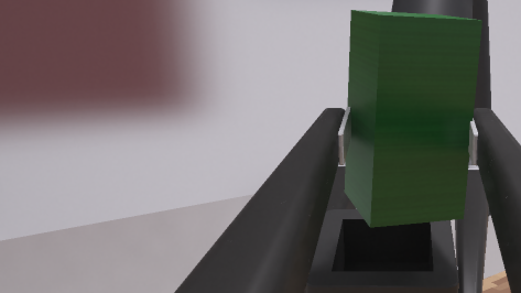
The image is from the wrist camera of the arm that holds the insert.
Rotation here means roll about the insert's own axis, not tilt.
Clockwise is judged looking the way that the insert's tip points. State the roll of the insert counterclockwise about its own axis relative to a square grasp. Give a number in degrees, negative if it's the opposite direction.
+21
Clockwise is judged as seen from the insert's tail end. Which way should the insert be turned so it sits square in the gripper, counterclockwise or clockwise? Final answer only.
Clockwise
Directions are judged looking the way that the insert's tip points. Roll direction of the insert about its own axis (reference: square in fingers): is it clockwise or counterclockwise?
Counterclockwise
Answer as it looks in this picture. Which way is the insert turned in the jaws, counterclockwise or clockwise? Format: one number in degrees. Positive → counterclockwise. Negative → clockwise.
+21
